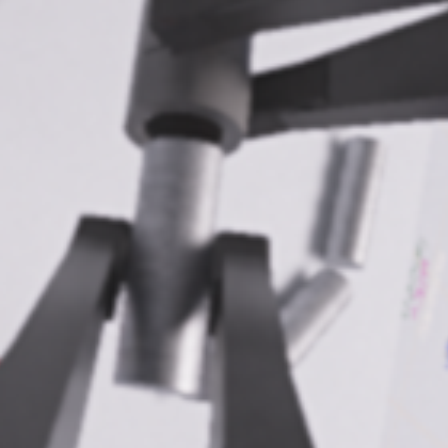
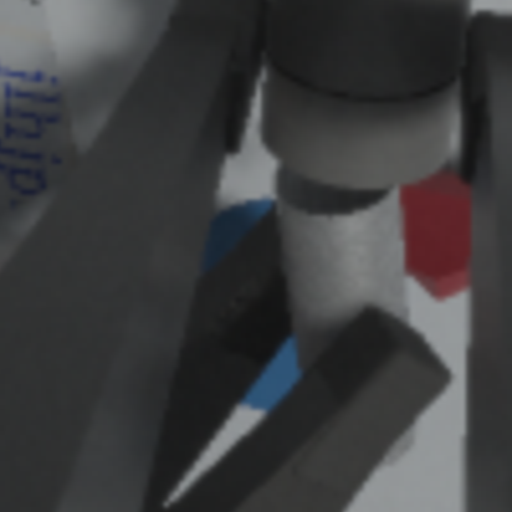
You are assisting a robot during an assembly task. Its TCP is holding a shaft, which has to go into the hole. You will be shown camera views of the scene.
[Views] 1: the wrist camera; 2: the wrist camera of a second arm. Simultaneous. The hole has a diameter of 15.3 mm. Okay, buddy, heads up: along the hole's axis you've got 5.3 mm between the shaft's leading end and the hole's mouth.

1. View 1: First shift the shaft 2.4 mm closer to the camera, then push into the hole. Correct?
No. That move goes the wrong way. Tilt the shaft's back end 10° closer to the camera, pivoting on its tip. Move the shaft 2.4 mm farther from the camera. Then push it straight in.

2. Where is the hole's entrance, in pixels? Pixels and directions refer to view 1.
(182,134)

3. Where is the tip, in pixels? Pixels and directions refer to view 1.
(182,153)

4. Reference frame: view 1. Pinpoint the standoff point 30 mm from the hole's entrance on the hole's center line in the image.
(163,283)

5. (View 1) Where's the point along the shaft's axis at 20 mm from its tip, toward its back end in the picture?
(169,259)

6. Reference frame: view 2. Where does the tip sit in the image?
(335,176)

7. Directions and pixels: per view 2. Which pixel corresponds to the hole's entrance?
(355,133)

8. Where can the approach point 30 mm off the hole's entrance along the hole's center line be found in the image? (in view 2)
(335,331)

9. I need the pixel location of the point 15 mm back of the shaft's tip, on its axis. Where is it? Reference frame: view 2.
(345,270)

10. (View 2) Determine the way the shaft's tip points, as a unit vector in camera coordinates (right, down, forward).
[-0.13, -0.83, -0.54]

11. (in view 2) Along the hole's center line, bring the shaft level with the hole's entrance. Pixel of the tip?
(339,139)

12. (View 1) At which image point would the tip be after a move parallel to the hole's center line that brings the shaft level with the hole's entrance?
(186,128)

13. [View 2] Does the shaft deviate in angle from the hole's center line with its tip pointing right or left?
Left
